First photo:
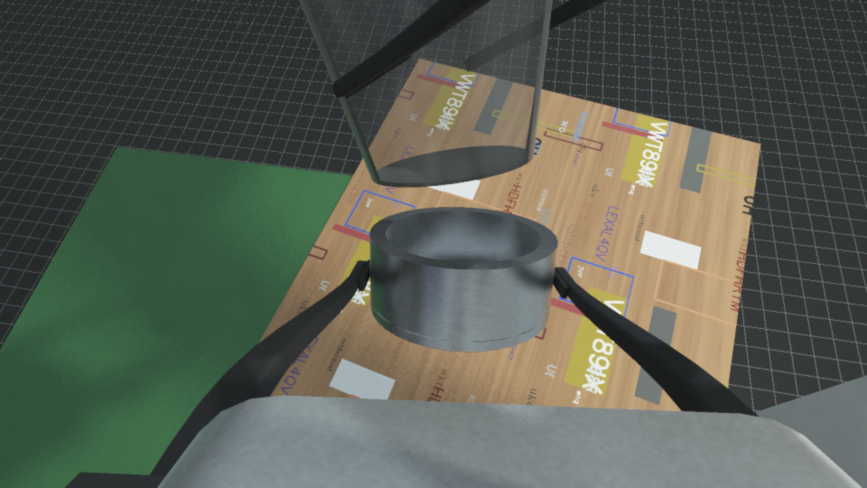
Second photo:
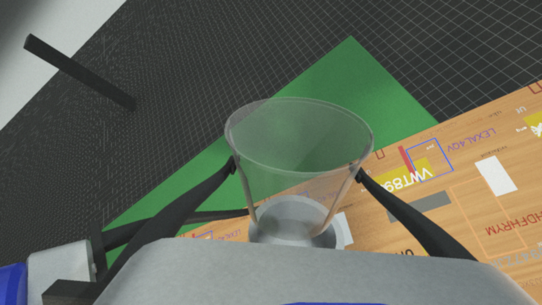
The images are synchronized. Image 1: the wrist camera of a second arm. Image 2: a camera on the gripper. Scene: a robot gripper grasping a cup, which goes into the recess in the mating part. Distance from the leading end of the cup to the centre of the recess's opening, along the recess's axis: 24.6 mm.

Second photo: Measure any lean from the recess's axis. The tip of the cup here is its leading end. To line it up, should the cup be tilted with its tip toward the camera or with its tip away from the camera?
Tilt it 7° with its tip away from the camera.

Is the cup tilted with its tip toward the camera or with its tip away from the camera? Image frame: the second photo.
It's tilted 7° with its tip toward the camera.

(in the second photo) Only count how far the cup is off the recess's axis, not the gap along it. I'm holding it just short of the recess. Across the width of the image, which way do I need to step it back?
To the right.

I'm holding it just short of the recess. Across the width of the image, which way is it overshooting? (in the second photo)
To the left.

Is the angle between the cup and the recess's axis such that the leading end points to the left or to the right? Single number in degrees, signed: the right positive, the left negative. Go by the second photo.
7

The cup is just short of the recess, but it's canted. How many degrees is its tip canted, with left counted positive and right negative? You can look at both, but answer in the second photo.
-7°
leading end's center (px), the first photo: (451, 165)
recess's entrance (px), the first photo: (462, 233)
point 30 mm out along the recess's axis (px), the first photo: (467, 145)
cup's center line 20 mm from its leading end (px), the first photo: (442, 100)
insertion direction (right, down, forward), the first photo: [-0.02, 0.94, 0.34]
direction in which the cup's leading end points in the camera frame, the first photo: [0.15, 0.93, 0.33]
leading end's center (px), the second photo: (290, 207)
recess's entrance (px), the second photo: (296, 232)
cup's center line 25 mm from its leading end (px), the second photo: (293, 175)
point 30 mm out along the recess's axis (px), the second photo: (305, 205)
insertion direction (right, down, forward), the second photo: [-0.10, 0.73, 0.68]
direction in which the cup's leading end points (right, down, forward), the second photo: [-0.03, 0.83, 0.56]
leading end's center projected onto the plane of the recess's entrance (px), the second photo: (284, 230)
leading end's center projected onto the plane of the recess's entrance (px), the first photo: (448, 238)
